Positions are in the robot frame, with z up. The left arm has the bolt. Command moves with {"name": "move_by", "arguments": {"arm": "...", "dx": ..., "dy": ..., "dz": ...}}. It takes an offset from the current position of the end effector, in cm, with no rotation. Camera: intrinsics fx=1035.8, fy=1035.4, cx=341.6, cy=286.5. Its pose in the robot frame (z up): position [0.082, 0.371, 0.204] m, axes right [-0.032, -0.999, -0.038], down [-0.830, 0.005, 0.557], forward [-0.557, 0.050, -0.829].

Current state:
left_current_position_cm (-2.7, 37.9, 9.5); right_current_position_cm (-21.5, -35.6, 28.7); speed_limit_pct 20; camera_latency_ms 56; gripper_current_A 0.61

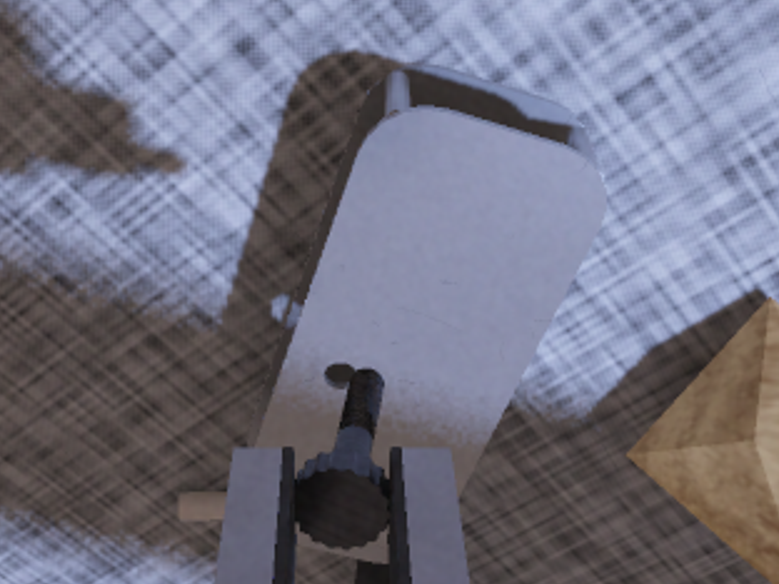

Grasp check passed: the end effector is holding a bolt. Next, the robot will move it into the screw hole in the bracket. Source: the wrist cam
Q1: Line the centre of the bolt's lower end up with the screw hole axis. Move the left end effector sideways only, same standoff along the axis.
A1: {"name": "move_by", "arguments": {"arm": "left", "dx": -3.3, "dy": 0.7, "dz": 0.0}}

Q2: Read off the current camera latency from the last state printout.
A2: 56 ms
